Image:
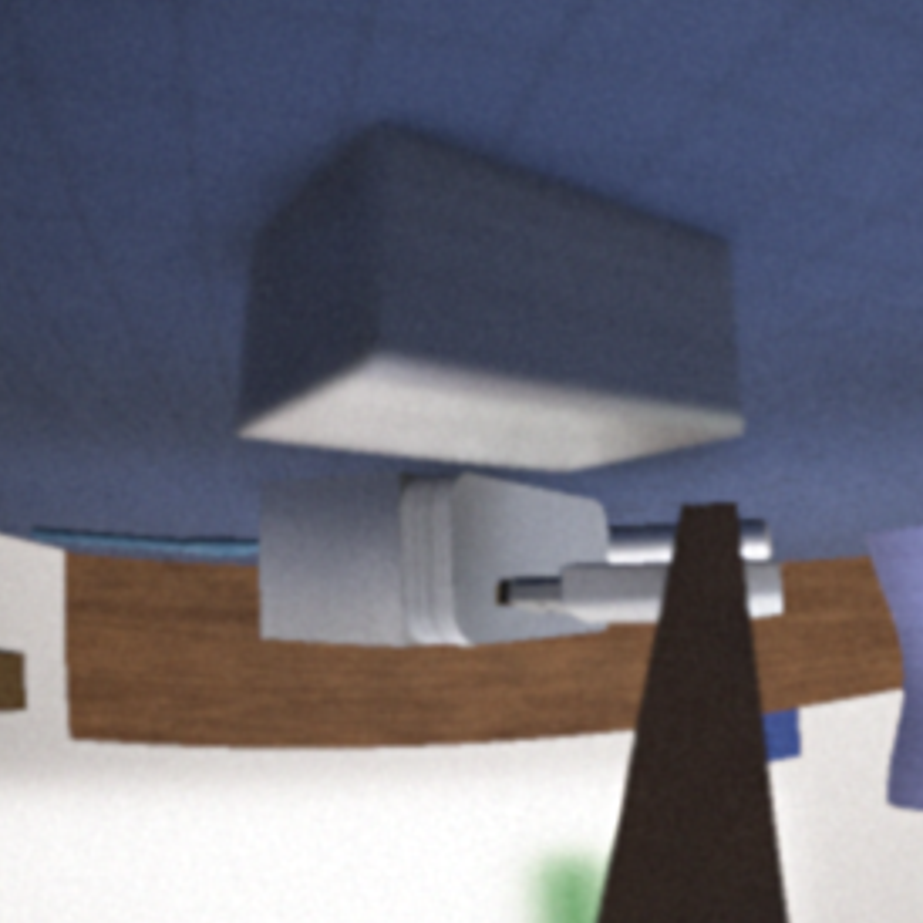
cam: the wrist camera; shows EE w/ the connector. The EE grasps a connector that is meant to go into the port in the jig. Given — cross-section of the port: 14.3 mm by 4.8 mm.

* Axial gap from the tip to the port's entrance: 15.1 mm
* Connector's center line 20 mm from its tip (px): (639, 593)
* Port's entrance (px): (514, 591)
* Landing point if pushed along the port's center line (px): (446, 595)
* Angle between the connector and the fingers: 90°
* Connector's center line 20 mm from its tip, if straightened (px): (632, 591)
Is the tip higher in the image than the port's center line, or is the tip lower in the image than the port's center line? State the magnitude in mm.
0.6 mm lower
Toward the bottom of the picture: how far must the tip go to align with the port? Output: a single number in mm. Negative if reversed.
-0.6
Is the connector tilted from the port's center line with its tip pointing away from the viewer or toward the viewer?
Toward
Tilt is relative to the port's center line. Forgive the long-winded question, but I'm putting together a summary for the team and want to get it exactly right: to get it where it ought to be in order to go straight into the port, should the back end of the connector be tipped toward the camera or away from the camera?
Toward
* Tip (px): (521, 594)
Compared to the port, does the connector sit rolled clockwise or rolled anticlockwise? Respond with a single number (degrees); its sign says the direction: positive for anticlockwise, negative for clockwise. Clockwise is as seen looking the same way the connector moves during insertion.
-9
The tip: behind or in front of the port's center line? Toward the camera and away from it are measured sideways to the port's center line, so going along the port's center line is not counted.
In front
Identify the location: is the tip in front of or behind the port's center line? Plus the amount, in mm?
24.2 mm in front
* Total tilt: 13°
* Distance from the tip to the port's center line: 24.3 mm
